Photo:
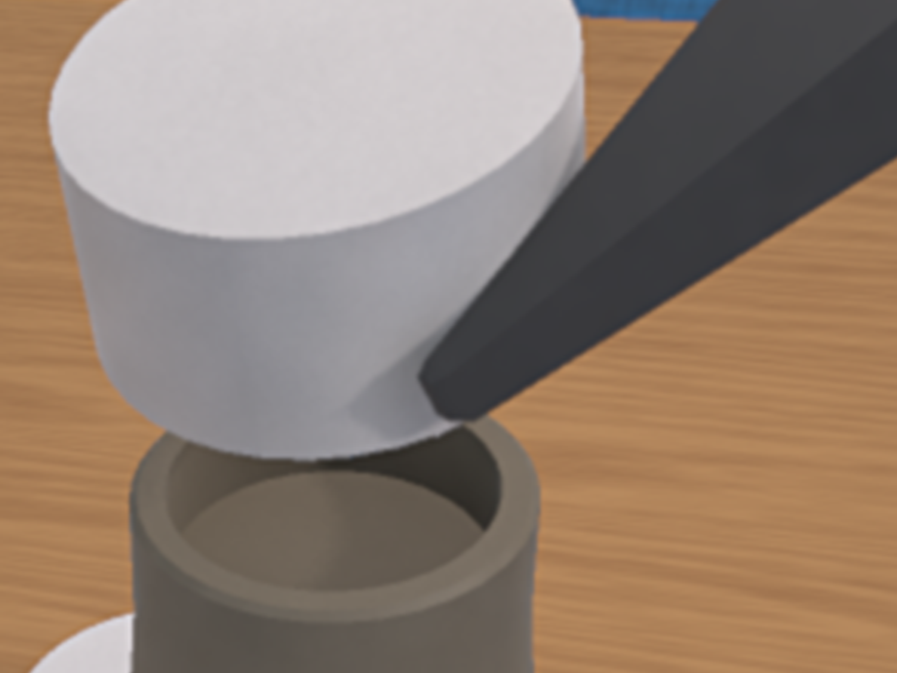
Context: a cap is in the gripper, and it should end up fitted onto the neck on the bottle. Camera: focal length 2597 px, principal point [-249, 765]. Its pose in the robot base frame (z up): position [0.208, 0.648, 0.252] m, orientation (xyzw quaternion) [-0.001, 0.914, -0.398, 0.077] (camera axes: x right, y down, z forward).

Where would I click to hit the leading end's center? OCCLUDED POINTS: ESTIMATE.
[335, 294]
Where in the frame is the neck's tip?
[331, 486]
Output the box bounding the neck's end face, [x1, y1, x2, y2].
[137, 374, 532, 610]
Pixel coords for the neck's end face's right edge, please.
[532, 484]
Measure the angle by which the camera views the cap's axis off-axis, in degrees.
51.1
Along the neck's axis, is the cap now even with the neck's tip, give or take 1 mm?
No
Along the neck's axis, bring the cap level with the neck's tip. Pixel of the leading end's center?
[333, 485]
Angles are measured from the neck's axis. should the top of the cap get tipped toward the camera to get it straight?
no
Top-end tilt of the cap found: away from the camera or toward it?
The top end is tilted 5.9° toward the camera.
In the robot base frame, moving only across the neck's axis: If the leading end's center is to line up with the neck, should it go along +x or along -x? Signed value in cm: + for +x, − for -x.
0.0
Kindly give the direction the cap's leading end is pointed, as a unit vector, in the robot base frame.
[-0.12, -0.09, -0.99]
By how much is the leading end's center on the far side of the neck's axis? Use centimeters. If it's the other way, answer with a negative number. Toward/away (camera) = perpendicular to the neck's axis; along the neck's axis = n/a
0.0
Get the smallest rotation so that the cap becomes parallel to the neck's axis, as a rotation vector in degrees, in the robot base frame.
[5, -7, 0]
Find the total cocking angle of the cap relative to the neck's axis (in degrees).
8.4
